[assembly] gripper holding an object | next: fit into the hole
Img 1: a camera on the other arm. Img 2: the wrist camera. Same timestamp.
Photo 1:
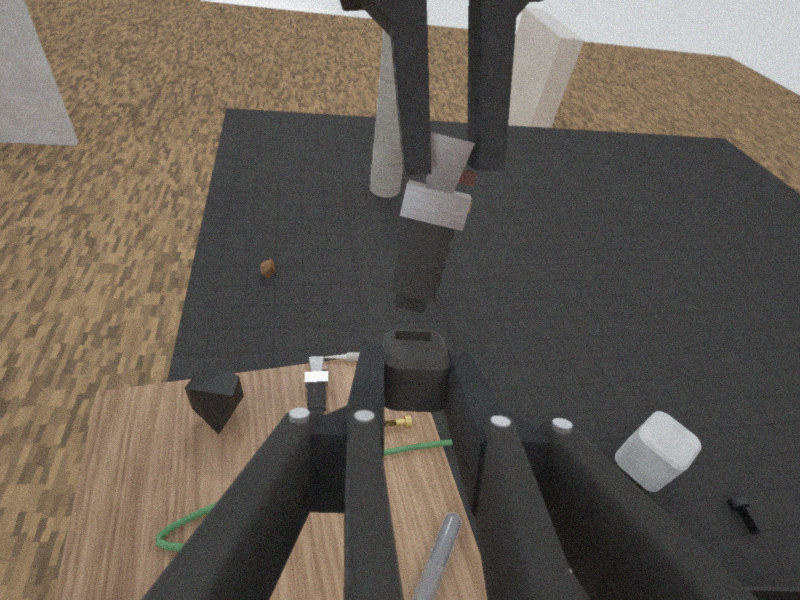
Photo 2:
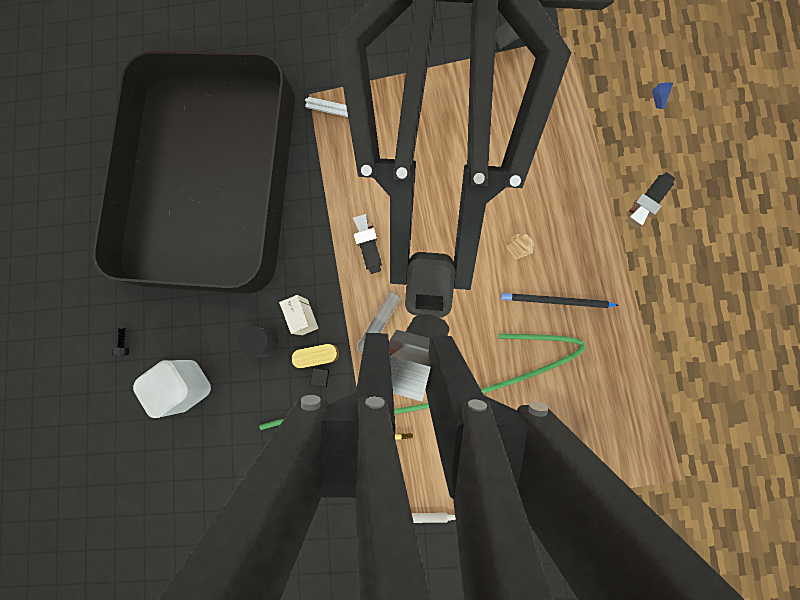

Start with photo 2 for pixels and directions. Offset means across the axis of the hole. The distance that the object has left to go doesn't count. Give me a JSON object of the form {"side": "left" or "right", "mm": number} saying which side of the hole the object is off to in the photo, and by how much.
{"side": "right", "mm": 1.2}

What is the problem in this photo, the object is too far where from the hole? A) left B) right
B

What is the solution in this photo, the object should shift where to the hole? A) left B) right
A

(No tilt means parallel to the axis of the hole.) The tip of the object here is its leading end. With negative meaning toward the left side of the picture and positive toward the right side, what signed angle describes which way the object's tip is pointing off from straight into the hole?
+9°

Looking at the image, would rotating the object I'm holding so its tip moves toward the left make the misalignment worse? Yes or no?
No

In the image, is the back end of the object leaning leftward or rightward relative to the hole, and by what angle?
Leftward, 9°

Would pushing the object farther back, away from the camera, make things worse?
Yes

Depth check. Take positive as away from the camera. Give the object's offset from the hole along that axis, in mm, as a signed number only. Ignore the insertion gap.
+6.6

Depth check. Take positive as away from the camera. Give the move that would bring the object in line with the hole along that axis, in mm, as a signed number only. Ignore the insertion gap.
-6.6

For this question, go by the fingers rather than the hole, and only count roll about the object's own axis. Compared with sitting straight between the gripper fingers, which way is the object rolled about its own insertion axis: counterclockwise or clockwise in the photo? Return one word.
clockwise

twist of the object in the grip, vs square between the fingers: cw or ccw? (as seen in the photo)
cw

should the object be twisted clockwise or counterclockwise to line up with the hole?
counterclockwise
